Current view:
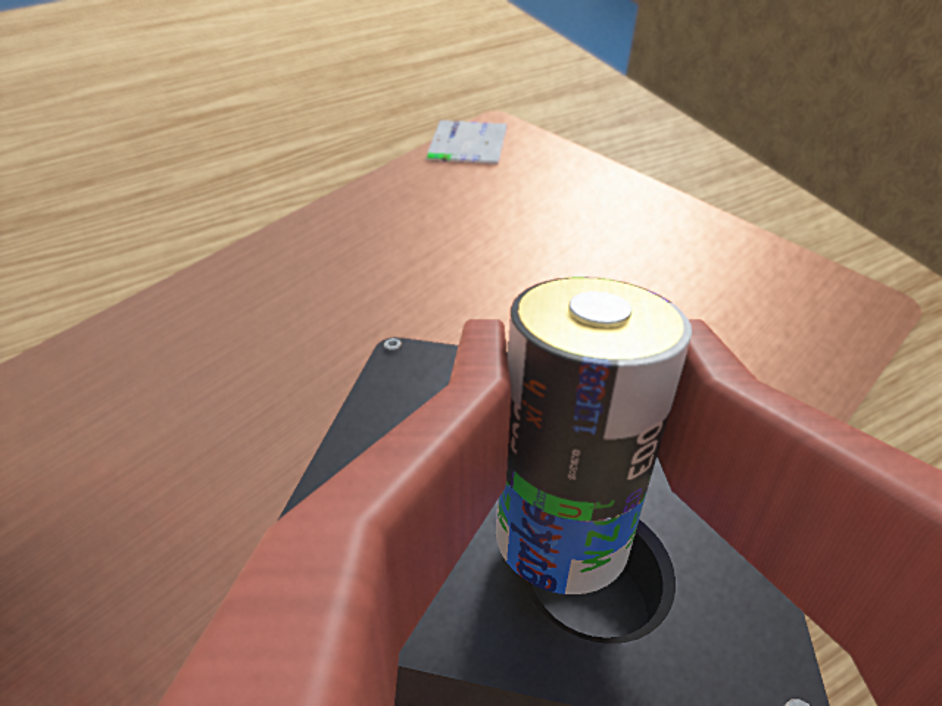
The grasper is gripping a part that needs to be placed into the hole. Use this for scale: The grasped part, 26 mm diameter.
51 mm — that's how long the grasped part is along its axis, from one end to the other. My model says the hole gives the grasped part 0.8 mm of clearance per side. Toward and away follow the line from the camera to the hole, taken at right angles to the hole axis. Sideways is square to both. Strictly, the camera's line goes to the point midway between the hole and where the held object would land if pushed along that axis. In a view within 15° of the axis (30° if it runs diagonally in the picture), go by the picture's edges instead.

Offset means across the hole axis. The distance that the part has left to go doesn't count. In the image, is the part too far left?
Yes

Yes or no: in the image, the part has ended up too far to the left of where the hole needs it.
Yes

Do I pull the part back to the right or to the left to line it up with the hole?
right

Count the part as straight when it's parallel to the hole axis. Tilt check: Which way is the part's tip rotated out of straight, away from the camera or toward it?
The tip is rotated 5° toward the camera.

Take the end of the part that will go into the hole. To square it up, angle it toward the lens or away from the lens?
Away from the lens

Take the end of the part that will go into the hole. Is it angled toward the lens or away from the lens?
Toward the lens
